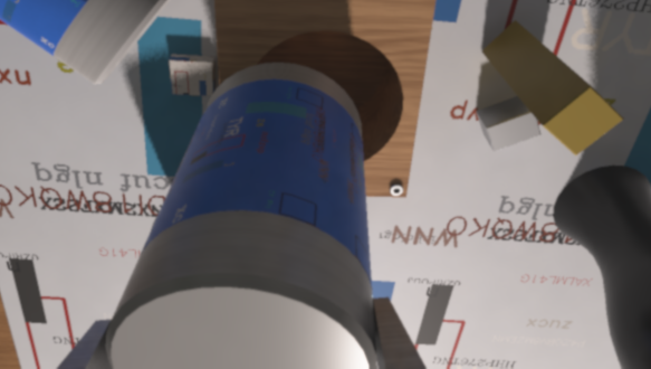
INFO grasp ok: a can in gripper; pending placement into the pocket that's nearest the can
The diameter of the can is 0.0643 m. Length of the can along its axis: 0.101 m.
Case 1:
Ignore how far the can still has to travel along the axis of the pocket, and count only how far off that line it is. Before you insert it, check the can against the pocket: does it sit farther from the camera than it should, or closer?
Farther

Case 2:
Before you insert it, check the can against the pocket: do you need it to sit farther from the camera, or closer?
Closer

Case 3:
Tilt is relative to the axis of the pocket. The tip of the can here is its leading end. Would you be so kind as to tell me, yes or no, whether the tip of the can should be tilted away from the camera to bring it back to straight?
Yes

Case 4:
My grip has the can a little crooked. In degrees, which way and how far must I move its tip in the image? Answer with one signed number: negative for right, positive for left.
3°

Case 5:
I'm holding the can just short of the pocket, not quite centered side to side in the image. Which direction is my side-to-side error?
Leftward.

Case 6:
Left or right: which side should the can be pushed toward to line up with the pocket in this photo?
right

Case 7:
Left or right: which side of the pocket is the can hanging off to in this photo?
left
